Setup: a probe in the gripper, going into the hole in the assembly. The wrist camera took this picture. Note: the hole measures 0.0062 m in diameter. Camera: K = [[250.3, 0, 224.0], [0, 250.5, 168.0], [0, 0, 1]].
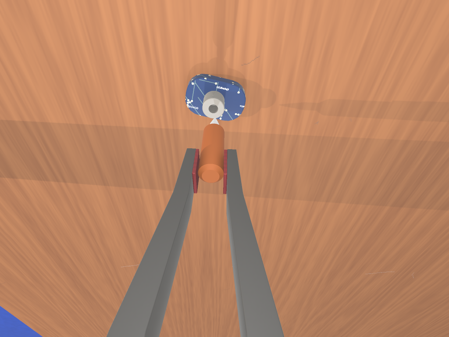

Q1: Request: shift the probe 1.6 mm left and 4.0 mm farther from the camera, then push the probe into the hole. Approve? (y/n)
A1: No. That move goes the wrong way. Move the probe 1.6 mm left and 4.0 mm closer to the camera. Then slide it straight in.
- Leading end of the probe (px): (215, 118)
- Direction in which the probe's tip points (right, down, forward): [0.01, -0.66, 0.76]
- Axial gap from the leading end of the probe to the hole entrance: 4.5 mm
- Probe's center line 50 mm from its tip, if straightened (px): (211, 169)
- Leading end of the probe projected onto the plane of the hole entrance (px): (215, 114)
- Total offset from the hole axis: 4.3 mm
